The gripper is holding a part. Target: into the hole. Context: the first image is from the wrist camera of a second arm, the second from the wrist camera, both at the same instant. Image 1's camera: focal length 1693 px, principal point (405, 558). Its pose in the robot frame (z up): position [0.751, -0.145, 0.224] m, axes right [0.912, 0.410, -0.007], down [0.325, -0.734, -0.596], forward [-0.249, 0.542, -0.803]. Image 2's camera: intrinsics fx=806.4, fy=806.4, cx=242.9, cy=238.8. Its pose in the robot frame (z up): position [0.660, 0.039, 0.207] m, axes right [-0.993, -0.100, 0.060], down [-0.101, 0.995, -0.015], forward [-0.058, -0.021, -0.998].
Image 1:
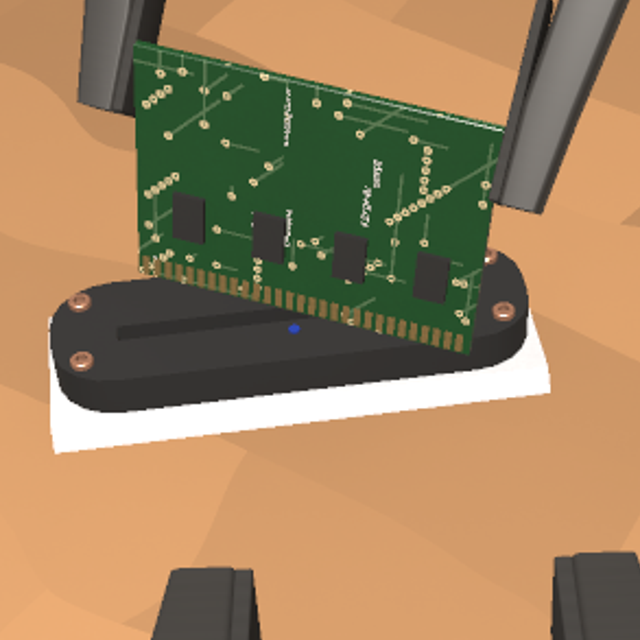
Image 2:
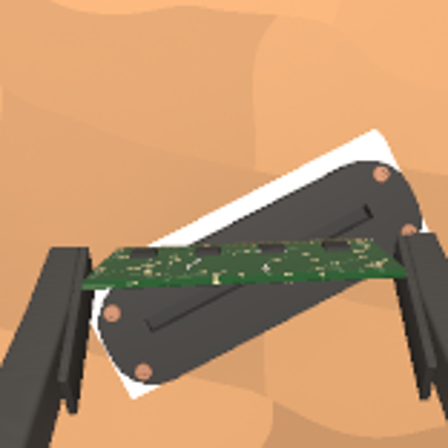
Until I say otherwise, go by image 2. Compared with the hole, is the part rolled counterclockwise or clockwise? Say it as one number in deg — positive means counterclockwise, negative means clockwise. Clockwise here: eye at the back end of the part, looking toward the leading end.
-25

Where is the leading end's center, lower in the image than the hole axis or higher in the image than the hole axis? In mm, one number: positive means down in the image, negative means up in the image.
-6

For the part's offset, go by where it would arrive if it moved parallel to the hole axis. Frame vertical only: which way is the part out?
Toward the top

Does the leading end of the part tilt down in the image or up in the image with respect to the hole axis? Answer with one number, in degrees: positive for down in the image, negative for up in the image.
-3

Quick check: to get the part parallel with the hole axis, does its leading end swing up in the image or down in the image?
Down

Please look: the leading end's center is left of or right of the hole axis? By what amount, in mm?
5 mm left

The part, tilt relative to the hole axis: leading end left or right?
Right
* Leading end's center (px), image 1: (303, 311)
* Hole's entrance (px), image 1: (291, 313)
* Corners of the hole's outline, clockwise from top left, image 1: (116, 326), (460, 286), (464, 300), (117, 340)
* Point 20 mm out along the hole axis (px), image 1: (282, 220)
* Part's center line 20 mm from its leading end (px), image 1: (309, 214)
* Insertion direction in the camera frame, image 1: [0.02, 0.68, 0.73]
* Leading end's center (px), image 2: (243, 246)
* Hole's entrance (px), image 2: (260, 268)
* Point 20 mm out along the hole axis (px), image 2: (272, 278)
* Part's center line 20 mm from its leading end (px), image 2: (243, 259)
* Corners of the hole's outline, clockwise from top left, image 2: (144, 319), (367, 203), (373, 217), (152, 333)
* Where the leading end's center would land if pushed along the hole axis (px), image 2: (240, 243)
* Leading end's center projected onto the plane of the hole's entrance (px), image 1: (305, 339)
